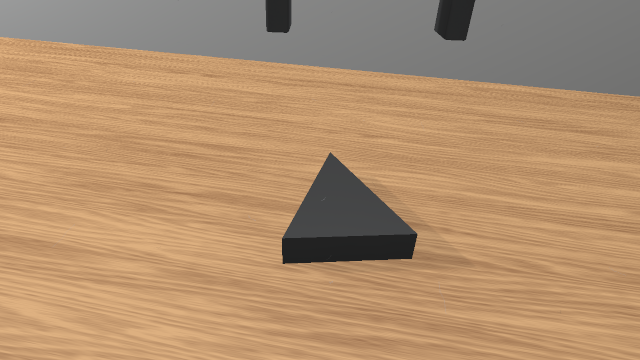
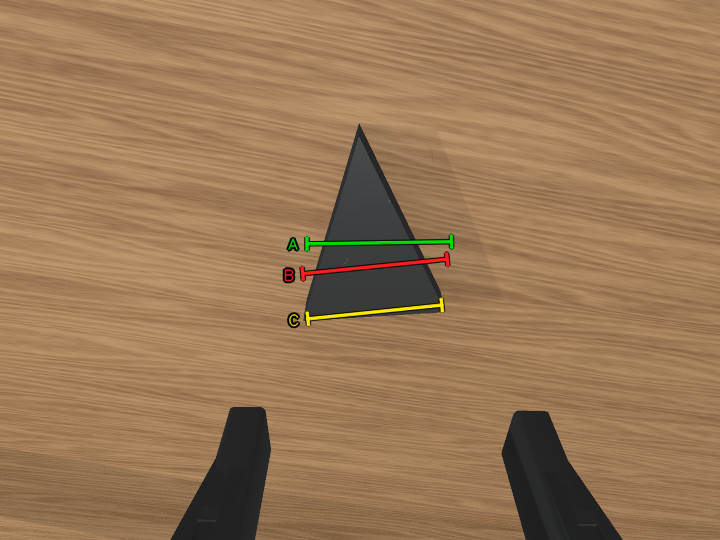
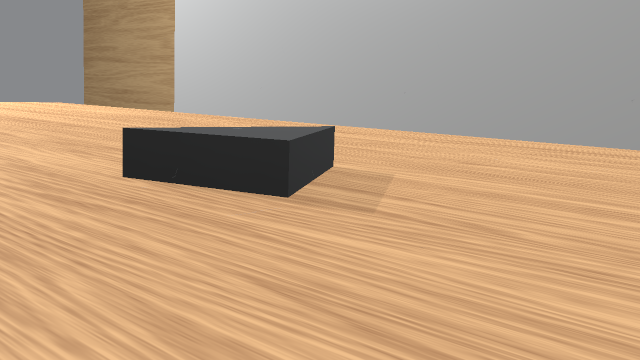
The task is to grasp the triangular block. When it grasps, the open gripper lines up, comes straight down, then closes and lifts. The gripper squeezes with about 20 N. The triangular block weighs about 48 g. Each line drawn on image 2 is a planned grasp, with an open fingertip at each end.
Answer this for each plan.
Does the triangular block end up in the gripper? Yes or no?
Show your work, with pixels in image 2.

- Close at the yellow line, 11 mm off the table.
Open fingertips: (307, 318) and (441, 305)
Way in: a finger hits the triangular block at (304, 319).
Answer: No
